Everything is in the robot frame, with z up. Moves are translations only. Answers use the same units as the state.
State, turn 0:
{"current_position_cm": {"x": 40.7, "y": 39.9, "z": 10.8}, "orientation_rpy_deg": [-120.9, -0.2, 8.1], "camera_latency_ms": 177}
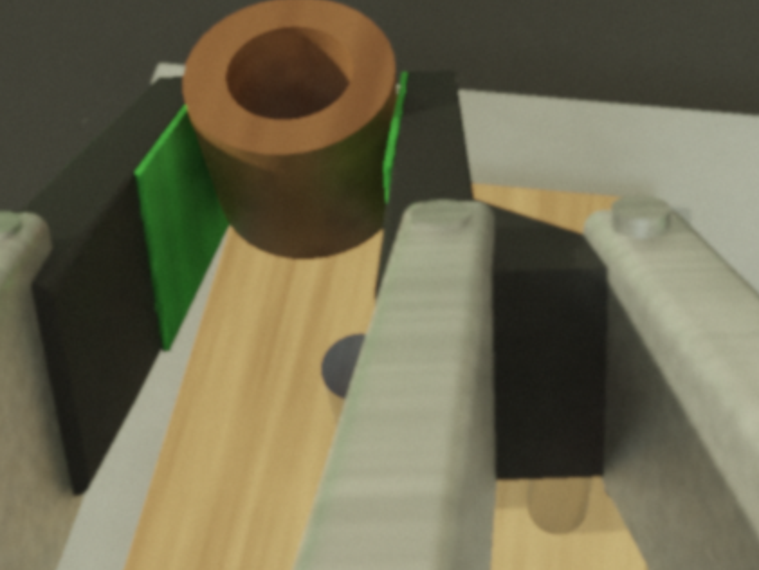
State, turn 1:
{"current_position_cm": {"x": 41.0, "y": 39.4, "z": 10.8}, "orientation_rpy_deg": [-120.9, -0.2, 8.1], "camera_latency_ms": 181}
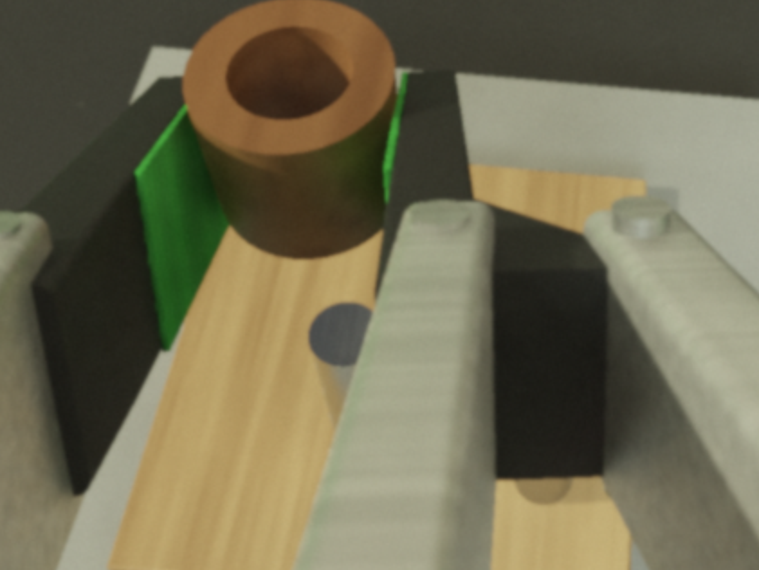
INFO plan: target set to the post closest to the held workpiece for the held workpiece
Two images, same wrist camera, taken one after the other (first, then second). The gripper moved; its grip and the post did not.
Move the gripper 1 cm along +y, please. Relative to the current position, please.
{"x": 0.0, "y": 1.0, "z": 0.0}

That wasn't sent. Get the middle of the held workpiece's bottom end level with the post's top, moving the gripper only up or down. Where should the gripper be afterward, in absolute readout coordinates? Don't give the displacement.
{"x": 41.0, "y": 39.4, "z": 7.0}

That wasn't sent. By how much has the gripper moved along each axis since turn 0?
{"x": 0.3, "y": -0.5, "z": 0.0}
